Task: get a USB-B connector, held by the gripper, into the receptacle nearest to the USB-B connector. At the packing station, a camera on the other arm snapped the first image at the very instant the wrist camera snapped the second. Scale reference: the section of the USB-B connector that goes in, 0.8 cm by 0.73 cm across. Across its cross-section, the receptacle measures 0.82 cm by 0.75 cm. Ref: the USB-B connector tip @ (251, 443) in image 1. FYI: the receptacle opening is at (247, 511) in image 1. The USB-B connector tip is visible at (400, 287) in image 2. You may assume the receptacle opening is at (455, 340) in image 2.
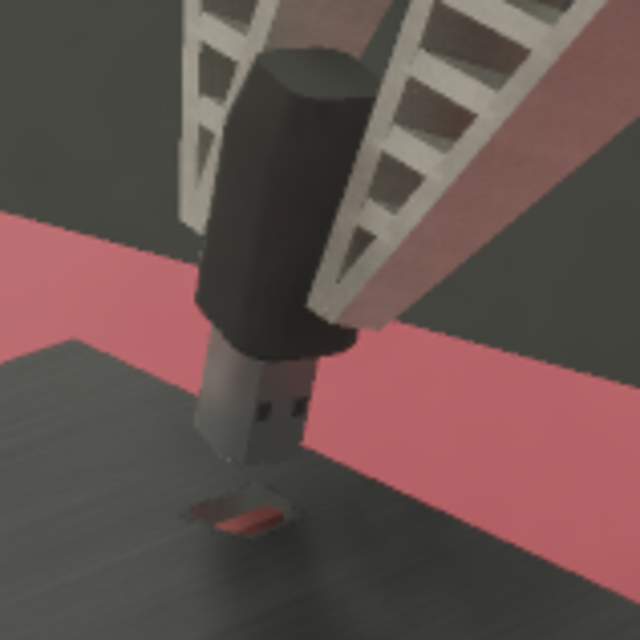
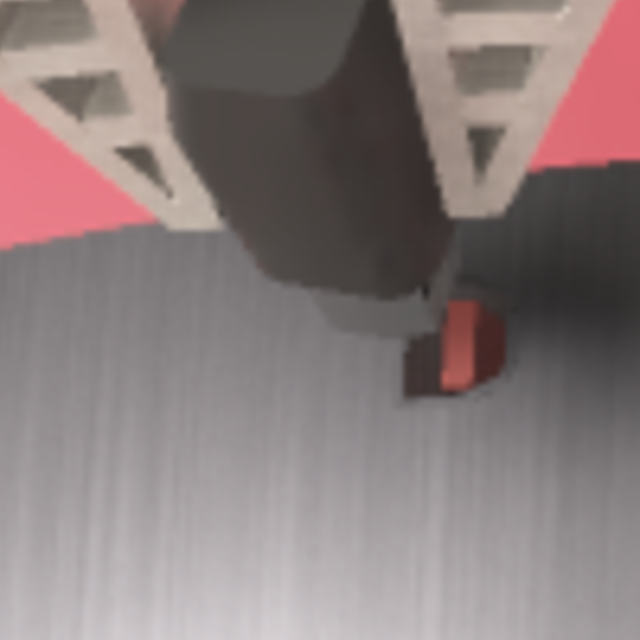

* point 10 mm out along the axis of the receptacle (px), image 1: (244, 407)
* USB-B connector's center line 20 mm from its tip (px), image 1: (289, 242)
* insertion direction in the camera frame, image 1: [0.04, 0.93, 0.37]
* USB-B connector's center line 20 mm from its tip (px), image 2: (333, 152)
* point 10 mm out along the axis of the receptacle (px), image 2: (399, 295)
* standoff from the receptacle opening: 4.9 mm
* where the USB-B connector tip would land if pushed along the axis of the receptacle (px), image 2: (427, 308)
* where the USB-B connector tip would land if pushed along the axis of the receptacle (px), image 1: (252, 494)

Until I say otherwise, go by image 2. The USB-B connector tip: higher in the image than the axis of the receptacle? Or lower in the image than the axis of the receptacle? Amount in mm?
2.6 mm higher

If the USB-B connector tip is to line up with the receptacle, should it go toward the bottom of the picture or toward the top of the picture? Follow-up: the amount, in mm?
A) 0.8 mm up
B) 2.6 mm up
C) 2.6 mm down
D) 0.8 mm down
C

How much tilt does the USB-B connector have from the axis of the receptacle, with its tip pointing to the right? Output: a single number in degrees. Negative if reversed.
-11

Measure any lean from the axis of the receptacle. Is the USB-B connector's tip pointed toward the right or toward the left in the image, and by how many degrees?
Toward the left, 11°

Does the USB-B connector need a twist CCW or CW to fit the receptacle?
It needs a 12° twist CCW.

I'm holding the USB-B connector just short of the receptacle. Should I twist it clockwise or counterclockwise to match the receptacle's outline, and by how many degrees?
Counterclockwise, 12 degrees.

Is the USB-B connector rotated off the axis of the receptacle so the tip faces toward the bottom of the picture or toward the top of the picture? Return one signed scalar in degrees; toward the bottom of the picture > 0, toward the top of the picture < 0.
4

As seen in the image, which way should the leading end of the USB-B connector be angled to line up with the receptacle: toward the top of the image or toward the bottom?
top

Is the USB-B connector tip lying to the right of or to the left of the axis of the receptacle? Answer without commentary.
left

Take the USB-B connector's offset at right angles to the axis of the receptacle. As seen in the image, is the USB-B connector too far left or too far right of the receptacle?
Too far left

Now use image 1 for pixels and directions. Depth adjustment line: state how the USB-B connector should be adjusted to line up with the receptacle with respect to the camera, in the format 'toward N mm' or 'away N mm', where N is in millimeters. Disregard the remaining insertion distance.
toward 3.4 mm

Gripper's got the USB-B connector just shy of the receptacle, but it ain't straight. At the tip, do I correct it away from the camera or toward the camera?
Toward

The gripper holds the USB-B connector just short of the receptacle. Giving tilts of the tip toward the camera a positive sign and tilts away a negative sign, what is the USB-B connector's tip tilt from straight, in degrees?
-5°
